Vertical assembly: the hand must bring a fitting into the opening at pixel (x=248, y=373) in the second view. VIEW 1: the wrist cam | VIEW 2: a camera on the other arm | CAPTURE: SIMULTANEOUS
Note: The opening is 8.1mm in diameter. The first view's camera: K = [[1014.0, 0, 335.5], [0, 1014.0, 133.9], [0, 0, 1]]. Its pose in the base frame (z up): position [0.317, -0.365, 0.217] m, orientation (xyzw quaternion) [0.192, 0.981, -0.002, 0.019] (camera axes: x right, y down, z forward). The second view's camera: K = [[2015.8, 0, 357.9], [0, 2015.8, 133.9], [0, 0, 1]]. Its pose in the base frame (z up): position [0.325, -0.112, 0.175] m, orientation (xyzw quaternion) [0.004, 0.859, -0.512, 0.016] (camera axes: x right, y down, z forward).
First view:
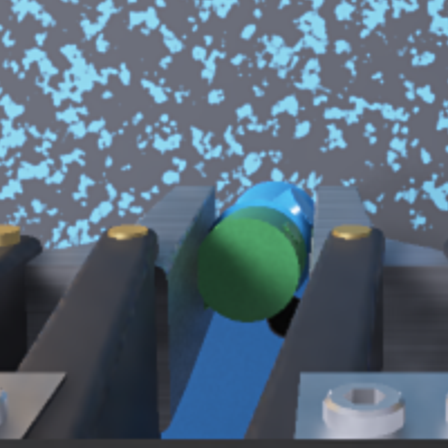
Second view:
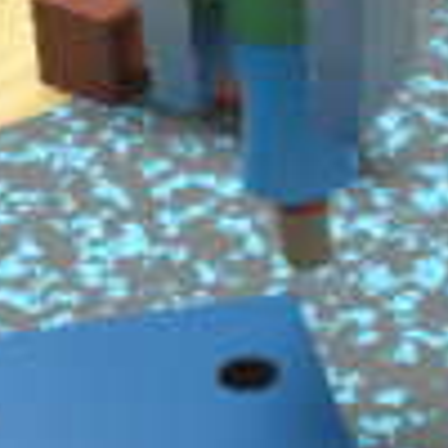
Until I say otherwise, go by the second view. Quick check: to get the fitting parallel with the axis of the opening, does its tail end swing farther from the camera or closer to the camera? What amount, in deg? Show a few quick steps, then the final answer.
Tip at [307, 257]
30 mm back along its center line: [288, 75]
If it were straight, that would be at [297, 69]
The difference has a component of 5.5 px closer to the camera
At about 3.31 px/mm, that's 5.5 / 3.31 = 1.7 mm
Its tail end leans asin(1.7 / 30) = 3° that way, so its tip points farther from the camera
So: Farther, 3°
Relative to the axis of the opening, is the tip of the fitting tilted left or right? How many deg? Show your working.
Tip at [307, 257]
30 mm back along its center line: [288, 75]
If it were straight, that would be at [297, 69]
The difference has a component of 9.9 px left
At about 7.41 px/mm, that's 9.9 / 7.41 = 1.3 mm
Its tail end leans asin(1.3 / 30) = 2° that way, so its tip points right
So: Right, 2°
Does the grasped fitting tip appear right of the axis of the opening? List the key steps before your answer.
Tip at [307, 257], opening at [248, 373]
Gap along the axis ≈ 6.4 mm
Pushed straight in, it lands at [309, 295]
Its miss has a component of 65.1 px right
Scale that way ≈ 7.16 px/mm
Offset = 65.1 / 7.16 = 9.1 mm
So: Yes
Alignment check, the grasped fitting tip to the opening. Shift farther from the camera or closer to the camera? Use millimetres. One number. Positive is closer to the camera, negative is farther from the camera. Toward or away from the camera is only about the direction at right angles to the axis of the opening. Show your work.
Tip at [307, 257], opening at [248, 373]
Gap along the axis ≈ 6.4 mm
Pushed straight in, it lands at [309, 295]
Its miss has a component of 74.4 px farther from the camera
Scale that way ≈ 4.0 px/mm
Offset = 74.4 / 4.0 = 18.6 mm
So: 18.6
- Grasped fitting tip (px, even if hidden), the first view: [284, 214]
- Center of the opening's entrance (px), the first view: [288, 317]
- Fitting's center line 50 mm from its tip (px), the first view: [247, 268]
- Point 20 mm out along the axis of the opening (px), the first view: [278, 337]
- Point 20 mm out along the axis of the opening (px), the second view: [239, 247]
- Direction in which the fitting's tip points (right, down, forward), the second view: [0.07, 0.85, 0.52]
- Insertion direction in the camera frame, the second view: [0.03, 0.88, 0.47]
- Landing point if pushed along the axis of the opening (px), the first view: [287, 212]
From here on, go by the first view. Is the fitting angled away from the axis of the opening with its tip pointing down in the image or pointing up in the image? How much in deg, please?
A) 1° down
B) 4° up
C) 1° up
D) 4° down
B
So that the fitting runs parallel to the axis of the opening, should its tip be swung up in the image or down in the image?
Down
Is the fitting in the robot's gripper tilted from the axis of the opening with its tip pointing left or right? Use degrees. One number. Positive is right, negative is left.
1
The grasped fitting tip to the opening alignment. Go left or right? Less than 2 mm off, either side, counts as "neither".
neither
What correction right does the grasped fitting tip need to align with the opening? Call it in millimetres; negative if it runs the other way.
0.2
